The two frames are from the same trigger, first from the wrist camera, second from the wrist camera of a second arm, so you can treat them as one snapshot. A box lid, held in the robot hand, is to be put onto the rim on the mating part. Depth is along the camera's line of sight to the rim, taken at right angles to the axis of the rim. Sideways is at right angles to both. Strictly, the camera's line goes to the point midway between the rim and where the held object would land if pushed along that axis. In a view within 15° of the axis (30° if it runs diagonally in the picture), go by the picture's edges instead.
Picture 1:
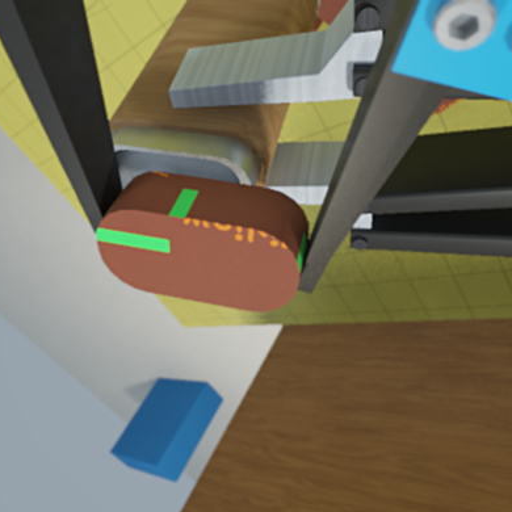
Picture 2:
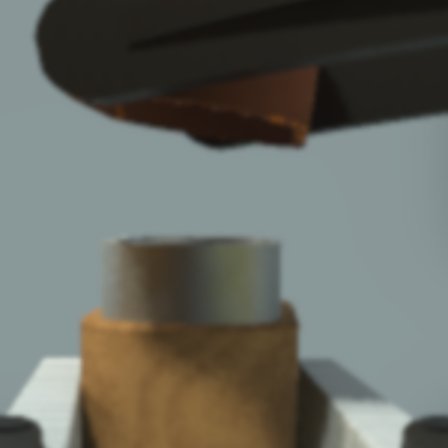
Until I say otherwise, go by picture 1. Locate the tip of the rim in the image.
(172, 182)
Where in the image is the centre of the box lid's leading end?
(214, 221)
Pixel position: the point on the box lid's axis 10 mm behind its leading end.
(203, 246)
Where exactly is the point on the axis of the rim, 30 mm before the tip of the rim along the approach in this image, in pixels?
(134, 264)
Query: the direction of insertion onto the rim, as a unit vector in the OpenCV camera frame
[0.24, -0.79, 0.57]
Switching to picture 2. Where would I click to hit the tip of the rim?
(197, 239)
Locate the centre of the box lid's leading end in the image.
(195, 123)
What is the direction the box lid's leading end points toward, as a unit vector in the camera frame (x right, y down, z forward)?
[-0.15, 0.96, 0.23]
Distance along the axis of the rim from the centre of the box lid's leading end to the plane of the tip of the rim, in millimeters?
13.1 mm
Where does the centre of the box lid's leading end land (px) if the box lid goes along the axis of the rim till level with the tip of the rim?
(194, 242)
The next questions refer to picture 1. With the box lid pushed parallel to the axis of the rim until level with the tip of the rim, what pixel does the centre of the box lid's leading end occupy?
(226, 187)
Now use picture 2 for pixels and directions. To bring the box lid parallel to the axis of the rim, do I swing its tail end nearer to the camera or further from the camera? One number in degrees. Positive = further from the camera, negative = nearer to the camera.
+1
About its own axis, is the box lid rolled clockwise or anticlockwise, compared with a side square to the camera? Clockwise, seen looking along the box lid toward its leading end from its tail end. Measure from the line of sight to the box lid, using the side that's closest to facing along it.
Clockwise
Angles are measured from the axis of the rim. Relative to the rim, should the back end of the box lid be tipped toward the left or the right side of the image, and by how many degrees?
Toward the left side, 8 degrees
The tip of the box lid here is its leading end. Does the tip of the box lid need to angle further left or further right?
Further right
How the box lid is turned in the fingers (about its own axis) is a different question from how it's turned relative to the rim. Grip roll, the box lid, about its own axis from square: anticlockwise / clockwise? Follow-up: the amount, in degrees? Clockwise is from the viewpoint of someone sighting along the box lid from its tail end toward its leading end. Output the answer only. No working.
7° anticlockwise
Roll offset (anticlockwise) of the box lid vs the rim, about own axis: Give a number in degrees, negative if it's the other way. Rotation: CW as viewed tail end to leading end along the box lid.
-2
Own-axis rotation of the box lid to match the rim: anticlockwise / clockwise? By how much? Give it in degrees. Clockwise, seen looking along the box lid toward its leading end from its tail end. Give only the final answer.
2° anticlockwise
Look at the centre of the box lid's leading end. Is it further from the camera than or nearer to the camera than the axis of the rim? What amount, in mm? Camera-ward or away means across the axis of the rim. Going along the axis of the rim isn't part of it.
15.0 mm nearer
